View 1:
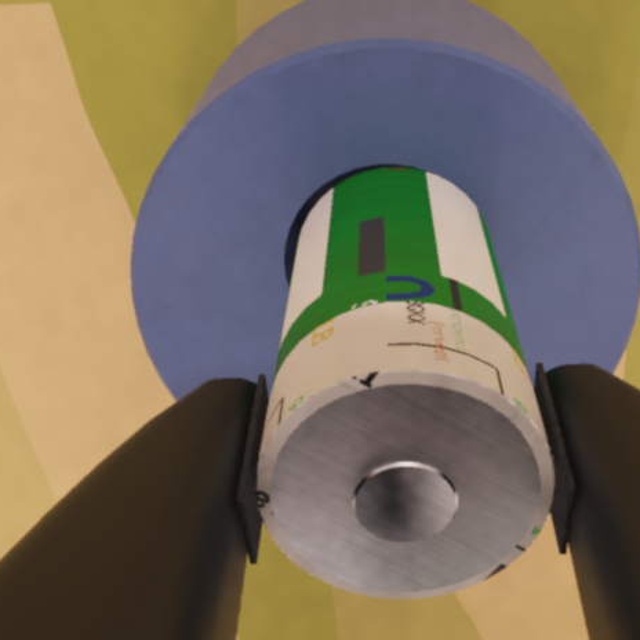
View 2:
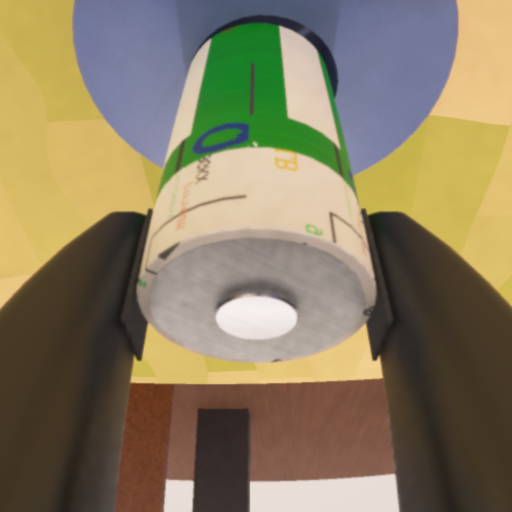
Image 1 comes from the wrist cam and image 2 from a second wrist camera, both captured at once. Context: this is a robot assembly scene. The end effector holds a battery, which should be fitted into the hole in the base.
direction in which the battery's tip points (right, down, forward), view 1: [0.01, -0.57, 0.82]
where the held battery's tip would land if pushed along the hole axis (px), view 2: (258, 86)
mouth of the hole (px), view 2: (263, 84)

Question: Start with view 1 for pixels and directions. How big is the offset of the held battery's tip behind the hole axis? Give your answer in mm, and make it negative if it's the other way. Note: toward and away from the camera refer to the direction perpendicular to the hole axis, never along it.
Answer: -0.6

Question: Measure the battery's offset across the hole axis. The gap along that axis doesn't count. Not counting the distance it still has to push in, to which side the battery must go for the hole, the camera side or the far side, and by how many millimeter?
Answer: To the far side, 0.6 mm.
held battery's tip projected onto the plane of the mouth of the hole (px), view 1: (394, 261)
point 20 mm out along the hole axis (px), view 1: (388, 323)
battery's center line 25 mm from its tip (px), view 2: (257, 150)
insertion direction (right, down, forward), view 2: [0.00, -0.77, 0.64]
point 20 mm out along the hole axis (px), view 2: (264, 131)

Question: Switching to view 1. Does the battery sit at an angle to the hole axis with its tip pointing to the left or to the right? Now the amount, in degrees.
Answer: 0°
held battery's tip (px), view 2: (258, 87)
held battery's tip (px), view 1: (394, 262)
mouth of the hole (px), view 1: (386, 265)

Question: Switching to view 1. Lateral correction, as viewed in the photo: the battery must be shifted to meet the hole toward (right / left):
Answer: Left

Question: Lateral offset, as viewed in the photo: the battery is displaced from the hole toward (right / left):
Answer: Right
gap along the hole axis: 0.3 mm

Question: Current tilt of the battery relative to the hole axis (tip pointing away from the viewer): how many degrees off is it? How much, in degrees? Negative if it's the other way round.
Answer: 1

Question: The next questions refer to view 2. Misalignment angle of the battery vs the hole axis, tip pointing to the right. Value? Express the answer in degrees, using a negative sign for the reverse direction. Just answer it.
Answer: 0

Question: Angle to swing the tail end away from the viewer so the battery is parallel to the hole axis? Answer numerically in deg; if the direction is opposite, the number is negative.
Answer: -1
